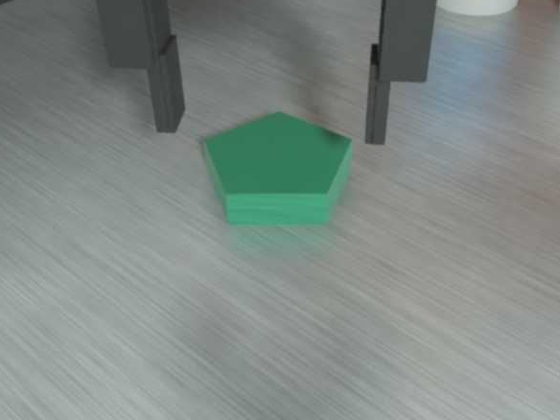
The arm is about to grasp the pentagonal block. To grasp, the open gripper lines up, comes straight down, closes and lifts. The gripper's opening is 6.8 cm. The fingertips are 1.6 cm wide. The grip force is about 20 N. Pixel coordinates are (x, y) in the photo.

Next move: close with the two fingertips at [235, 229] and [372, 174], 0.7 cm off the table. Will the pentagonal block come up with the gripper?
No
